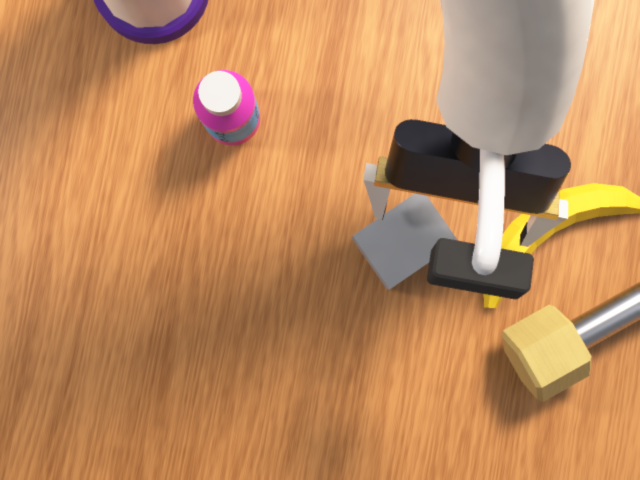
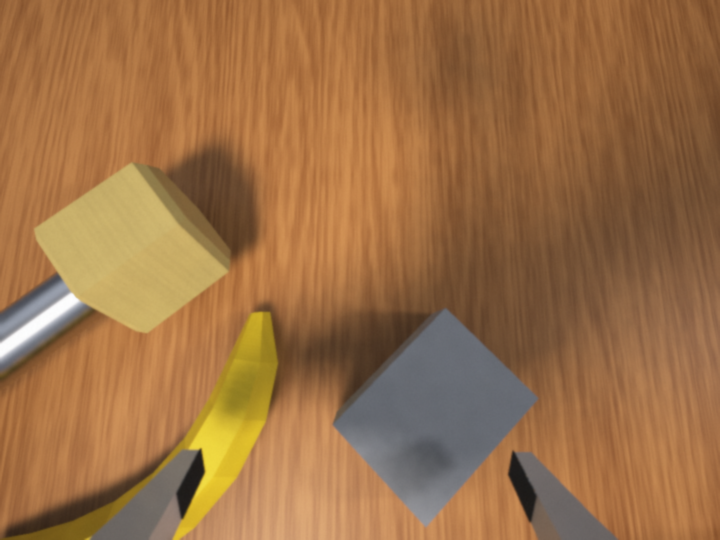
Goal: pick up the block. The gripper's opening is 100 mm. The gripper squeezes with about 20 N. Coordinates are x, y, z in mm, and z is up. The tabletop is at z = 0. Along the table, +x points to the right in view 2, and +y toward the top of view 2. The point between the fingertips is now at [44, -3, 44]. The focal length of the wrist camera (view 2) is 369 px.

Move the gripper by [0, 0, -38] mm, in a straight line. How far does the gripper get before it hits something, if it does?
About 16 mm

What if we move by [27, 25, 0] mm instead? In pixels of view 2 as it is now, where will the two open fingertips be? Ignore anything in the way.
[288, 381] and [582, 384]

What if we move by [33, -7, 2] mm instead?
[301, 485] and [615, 487]
